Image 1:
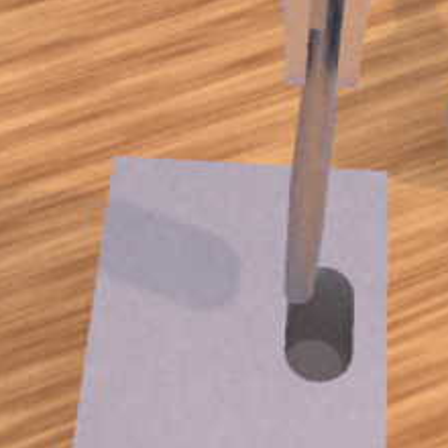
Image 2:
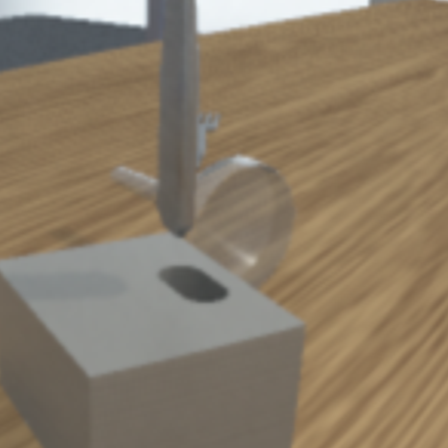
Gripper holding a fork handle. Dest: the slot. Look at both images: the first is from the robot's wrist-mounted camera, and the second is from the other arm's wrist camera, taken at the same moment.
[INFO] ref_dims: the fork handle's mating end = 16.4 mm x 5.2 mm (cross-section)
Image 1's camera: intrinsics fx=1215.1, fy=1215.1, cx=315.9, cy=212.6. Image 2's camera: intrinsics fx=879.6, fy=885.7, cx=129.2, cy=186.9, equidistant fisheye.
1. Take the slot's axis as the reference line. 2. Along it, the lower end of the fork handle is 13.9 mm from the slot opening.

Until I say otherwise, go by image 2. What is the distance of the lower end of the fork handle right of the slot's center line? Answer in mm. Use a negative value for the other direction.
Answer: -5.1
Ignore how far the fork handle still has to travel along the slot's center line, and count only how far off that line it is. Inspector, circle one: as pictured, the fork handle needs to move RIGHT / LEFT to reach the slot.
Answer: Right
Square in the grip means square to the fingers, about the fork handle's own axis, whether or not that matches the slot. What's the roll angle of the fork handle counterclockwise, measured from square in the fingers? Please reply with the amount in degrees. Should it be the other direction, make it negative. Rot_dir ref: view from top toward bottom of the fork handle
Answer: -6
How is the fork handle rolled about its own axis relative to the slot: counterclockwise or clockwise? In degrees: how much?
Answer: Clockwise, 6 degrees
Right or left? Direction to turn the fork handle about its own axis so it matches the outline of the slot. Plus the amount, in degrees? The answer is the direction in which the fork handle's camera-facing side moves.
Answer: Right, 6 degrees
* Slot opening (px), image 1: [319, 322]
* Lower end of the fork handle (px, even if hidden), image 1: [302, 272]
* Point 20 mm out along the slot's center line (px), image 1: [325, 275]
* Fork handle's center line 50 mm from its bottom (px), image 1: [315, 116]
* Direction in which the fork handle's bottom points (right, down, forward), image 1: [-0.05, 0.50, 0.87]
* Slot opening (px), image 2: [192, 283]
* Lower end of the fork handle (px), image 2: [174, 230]
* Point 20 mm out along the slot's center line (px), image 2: [195, 210]
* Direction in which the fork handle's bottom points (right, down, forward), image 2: [-0.01, 0.95, 0.31]
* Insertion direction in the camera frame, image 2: [-0.01, 0.95, 0.31]
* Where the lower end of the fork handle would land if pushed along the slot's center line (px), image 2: [173, 281]
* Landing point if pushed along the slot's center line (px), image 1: [299, 305]
